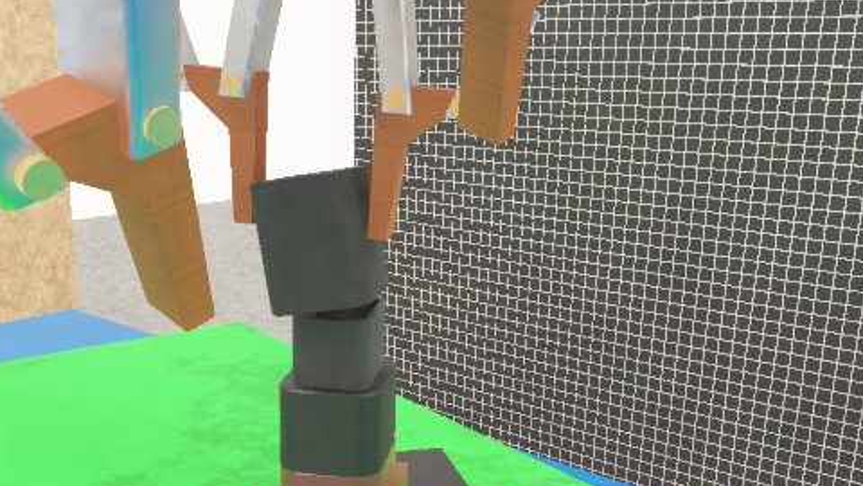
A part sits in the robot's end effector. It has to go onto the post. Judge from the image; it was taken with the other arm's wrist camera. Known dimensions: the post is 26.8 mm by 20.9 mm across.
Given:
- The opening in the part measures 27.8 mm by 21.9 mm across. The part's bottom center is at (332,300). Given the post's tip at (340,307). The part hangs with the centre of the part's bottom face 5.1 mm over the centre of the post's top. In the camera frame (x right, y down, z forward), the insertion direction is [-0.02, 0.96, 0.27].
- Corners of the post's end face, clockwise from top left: (288,317), (315,293), (386,297), (367,322)
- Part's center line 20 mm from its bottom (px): (320,222)
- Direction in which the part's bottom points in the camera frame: [0.14, 0.97, 0.19]
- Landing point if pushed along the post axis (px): (332,319)
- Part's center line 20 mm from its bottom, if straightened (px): (333,222)
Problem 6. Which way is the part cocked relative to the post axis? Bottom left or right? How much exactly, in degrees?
9° right
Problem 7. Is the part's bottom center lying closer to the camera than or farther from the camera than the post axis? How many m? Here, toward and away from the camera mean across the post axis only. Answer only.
0.0123 m closer
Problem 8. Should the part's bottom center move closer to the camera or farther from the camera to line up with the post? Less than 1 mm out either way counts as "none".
Farther
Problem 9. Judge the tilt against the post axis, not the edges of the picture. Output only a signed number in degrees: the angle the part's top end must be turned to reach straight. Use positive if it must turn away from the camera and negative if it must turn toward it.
-5
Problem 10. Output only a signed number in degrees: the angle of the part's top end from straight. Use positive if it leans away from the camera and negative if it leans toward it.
5
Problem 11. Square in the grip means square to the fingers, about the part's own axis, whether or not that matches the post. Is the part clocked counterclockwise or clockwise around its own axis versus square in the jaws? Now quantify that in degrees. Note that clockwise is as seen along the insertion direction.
0°
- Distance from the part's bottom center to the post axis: 0.0125 m
